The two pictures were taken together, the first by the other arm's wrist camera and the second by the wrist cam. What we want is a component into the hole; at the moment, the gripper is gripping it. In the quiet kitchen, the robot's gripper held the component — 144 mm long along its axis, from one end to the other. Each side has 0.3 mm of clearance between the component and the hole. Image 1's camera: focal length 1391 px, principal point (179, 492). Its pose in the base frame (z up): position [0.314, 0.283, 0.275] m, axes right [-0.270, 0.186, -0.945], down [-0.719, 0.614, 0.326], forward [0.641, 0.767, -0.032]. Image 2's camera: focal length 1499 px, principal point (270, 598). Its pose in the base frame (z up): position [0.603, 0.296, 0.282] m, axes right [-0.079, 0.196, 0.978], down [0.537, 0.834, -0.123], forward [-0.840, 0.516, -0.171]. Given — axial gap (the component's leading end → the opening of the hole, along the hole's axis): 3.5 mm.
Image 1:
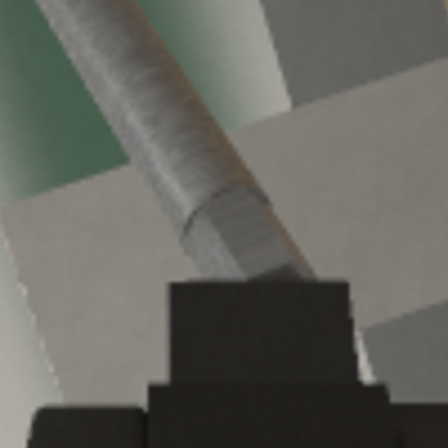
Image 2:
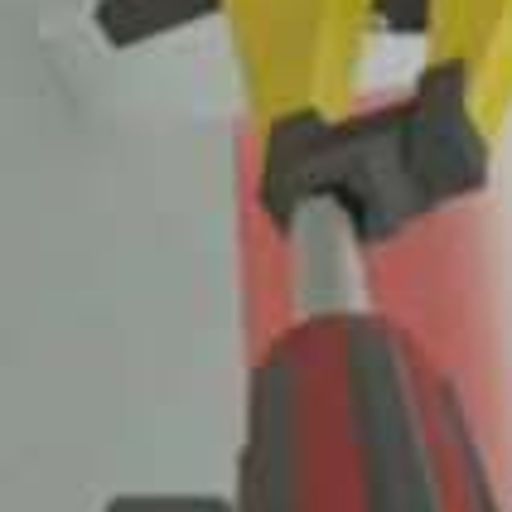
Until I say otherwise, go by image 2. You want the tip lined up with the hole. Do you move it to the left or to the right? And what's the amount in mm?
2 mm right
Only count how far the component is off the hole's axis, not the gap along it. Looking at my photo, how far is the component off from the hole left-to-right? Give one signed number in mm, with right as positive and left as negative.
-2 mm
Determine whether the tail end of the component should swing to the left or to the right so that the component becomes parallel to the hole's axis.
Left
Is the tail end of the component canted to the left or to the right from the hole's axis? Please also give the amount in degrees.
19° right
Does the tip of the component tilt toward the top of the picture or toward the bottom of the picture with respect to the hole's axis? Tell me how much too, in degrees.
10° down
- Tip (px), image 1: (276, 304)
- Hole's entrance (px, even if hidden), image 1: (254, 334)
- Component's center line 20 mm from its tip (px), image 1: (182, 154)
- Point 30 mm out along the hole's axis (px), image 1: (238, 106)
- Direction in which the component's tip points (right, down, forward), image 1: [0.38, 0.74, -0.55]
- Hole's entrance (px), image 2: (338, 211)
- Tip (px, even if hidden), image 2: (319, 223)
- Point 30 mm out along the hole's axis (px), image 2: (268, 294)
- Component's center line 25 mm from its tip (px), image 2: (324, 264)
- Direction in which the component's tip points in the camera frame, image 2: [0.00, -0.43, 0.90]
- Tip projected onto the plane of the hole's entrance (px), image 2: (326, 214)
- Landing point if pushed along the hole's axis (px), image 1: (279, 334)
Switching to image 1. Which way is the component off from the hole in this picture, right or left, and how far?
Right, 2 mm
